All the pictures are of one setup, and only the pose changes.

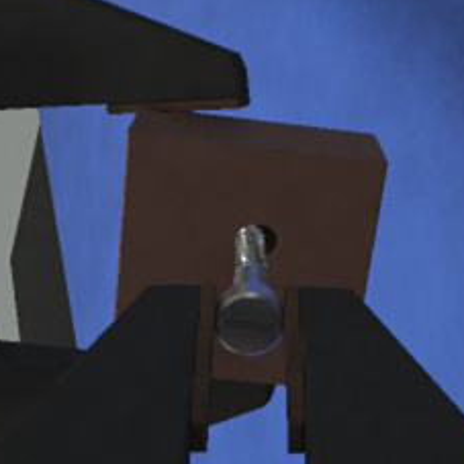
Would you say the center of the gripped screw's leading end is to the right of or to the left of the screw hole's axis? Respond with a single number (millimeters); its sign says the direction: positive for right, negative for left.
-1.4
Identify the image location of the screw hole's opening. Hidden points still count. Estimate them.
(260, 242)
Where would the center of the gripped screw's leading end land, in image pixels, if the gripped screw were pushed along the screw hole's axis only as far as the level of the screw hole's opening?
(251, 216)

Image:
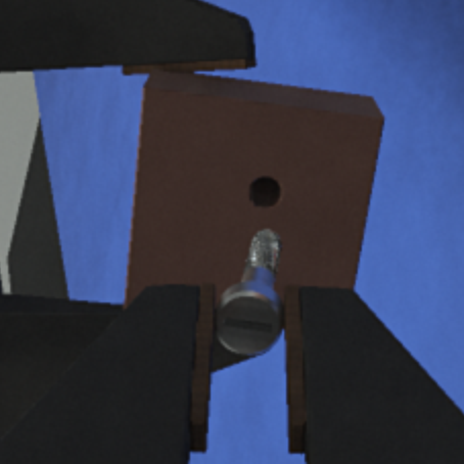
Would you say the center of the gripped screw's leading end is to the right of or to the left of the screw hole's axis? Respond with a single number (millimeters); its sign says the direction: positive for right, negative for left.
0.0
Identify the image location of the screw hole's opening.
(265, 192)
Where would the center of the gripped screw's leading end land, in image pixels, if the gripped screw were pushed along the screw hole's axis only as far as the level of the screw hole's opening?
(265, 195)

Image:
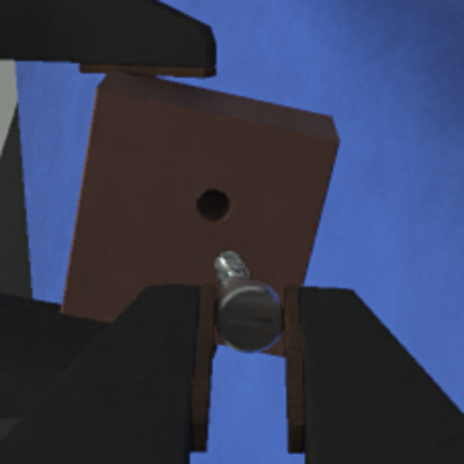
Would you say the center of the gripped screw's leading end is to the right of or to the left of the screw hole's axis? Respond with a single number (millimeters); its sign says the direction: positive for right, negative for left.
3.0
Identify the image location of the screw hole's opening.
(214, 205)
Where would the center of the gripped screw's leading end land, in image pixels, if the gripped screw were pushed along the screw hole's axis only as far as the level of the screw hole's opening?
(232, 220)

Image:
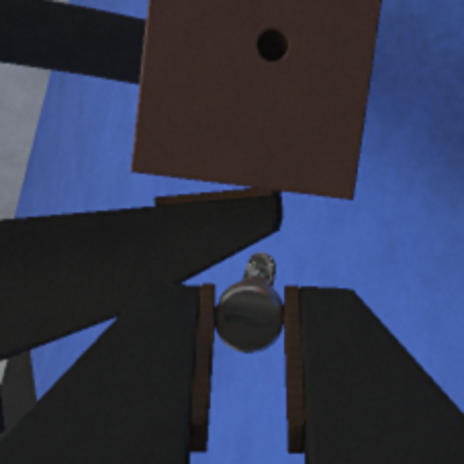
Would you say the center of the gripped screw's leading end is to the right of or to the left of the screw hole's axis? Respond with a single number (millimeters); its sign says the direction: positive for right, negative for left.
-2.7
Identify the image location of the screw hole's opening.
(272, 45)
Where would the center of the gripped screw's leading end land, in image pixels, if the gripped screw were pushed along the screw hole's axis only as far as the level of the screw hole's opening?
(255, 239)

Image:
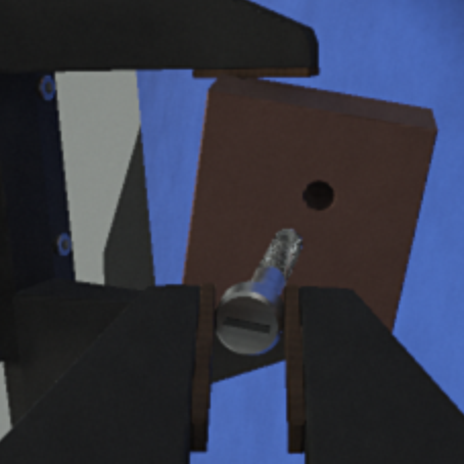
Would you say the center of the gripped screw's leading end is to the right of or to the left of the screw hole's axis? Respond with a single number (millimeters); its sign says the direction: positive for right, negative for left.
-3.0
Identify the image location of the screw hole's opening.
(319, 196)
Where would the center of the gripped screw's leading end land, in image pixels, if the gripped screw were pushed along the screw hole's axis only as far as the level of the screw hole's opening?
(302, 184)
